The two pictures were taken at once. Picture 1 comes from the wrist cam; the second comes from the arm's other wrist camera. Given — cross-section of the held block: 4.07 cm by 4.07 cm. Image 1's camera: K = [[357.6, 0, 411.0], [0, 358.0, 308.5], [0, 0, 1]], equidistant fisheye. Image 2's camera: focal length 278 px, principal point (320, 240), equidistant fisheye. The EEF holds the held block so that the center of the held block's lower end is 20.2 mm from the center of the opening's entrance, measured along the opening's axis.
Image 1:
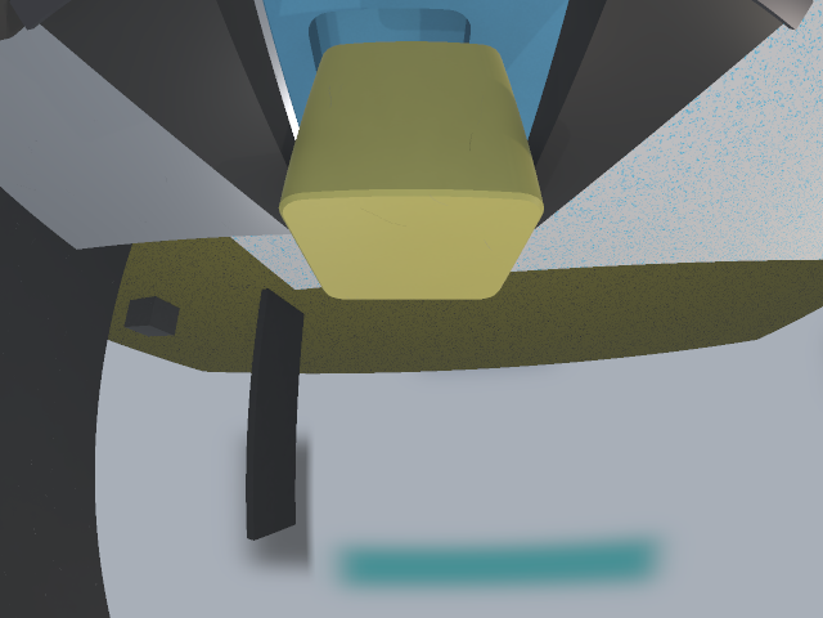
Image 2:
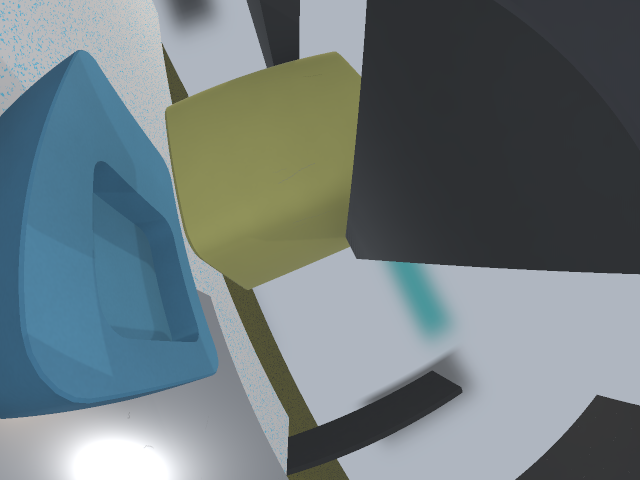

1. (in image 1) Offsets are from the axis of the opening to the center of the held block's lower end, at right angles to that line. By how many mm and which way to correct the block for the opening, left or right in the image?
6.1 mm left
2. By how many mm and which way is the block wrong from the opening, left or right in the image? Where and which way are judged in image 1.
6.1 mm right
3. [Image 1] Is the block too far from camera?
No
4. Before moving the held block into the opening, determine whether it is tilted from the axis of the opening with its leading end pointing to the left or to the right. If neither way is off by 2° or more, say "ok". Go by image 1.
ok
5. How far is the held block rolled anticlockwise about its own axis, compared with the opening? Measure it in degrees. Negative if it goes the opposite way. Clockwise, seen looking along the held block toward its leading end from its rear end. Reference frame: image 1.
1
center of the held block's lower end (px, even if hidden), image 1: (411, 108)
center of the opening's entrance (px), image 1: (390, 73)
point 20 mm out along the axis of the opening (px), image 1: (387, 113)
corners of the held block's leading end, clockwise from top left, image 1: (322, 47), (500, 47), (477, 160), (345, 160)
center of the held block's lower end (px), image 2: (204, 205)
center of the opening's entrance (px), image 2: (147, 259)
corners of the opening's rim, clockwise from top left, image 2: (95, 151), (170, 222), (203, 342), (105, 336)
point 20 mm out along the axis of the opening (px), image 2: (212, 229)
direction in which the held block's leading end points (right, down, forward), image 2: [-0.91, 0.38, -0.14]
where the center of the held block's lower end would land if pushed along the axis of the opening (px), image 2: (140, 236)
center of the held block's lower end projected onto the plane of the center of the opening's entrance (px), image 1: (411, 68)
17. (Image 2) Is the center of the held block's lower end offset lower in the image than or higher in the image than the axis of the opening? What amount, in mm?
higher, 6.2 mm
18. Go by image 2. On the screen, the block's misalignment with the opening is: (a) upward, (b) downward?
(a) upward
